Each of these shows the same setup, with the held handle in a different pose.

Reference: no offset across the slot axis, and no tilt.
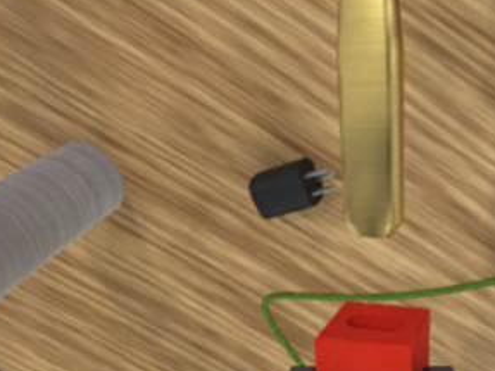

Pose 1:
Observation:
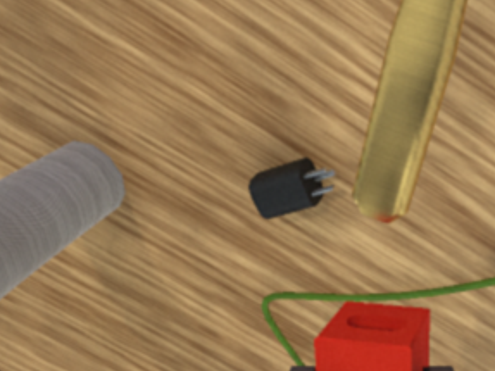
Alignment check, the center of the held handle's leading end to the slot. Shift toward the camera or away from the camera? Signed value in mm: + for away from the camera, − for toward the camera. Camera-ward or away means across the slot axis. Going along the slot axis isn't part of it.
-7
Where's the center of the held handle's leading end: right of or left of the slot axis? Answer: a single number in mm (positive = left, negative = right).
-1
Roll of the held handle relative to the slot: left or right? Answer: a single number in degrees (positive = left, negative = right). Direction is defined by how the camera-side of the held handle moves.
0
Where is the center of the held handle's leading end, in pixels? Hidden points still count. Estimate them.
(376, 215)
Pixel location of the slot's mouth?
(376, 322)
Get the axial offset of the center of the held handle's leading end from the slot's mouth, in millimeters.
28 mm

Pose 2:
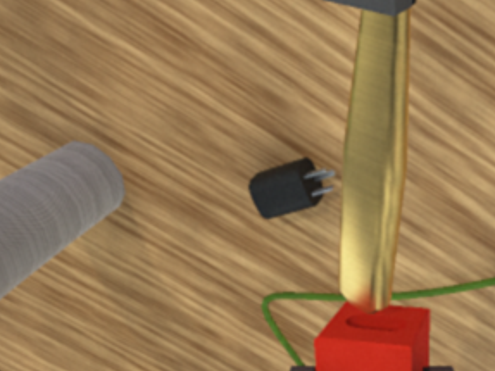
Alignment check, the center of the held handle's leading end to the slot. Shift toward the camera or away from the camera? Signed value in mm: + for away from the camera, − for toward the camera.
3
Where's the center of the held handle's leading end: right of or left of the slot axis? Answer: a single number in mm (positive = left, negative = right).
3
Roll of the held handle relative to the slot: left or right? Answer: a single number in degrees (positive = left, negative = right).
23
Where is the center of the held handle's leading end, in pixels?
(363, 304)
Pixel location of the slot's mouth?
(376, 322)
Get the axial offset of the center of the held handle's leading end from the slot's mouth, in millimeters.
7 mm

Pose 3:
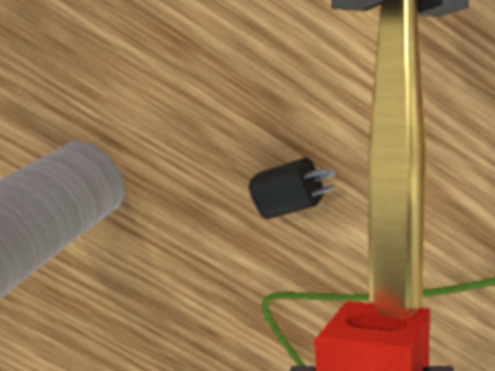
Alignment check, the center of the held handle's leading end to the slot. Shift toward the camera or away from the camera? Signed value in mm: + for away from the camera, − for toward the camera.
1
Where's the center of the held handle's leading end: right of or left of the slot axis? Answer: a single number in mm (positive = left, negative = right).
-5
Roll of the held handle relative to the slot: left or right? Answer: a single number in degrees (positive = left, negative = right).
19
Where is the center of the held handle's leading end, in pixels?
(394, 315)
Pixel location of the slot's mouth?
(376, 322)
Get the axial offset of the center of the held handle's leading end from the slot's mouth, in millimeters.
3 mm

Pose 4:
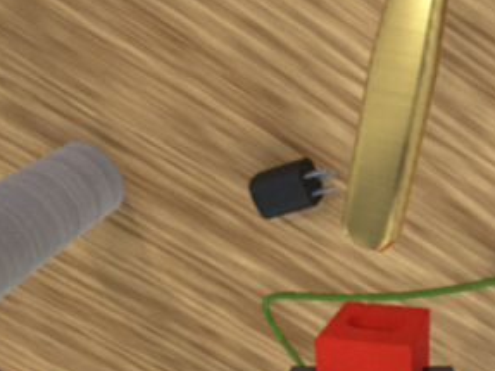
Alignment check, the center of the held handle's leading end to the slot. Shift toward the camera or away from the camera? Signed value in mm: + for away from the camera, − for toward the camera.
4
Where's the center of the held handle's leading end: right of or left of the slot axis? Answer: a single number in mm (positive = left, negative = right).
2
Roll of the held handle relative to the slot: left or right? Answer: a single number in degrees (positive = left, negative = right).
3
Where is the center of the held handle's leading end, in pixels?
(367, 245)
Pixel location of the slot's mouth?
(376, 322)
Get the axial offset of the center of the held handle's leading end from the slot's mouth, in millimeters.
23 mm

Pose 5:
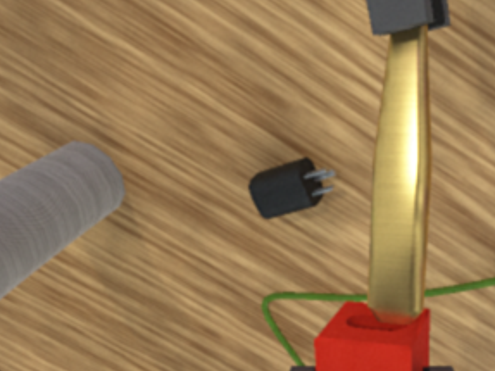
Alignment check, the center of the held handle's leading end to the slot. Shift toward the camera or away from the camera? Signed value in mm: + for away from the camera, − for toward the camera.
1
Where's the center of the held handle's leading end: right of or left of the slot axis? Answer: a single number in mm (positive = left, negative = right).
-5
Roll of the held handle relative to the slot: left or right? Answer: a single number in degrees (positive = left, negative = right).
3
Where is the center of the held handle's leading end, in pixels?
(394, 321)
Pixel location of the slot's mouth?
(376, 322)
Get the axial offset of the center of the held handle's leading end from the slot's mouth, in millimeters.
1 mm

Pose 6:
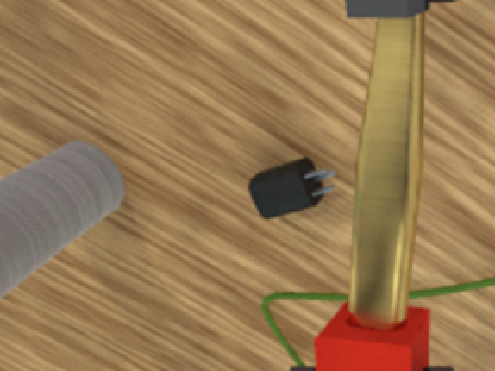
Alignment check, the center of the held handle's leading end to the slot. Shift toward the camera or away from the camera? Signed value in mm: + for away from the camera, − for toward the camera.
5
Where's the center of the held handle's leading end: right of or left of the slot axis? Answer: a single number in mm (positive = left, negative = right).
0
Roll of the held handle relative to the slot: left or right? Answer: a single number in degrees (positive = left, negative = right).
1
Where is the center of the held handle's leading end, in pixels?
(376, 324)
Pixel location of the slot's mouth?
(376, 322)
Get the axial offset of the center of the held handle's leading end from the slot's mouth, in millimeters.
2 mm

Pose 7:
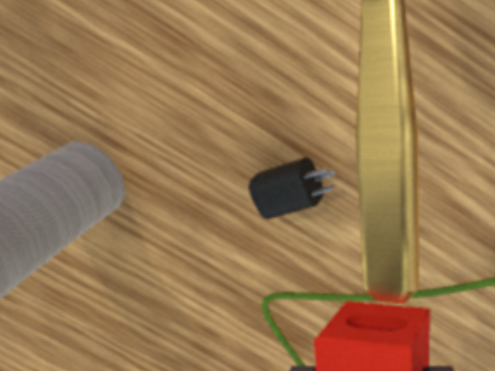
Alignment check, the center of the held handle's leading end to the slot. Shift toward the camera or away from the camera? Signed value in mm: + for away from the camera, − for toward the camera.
1
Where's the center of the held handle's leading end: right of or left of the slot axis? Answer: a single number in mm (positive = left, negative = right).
-4
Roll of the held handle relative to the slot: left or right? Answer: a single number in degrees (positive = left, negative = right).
8
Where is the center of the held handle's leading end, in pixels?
(391, 299)
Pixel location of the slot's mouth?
(376, 322)
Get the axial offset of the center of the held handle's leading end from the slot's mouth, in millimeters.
7 mm
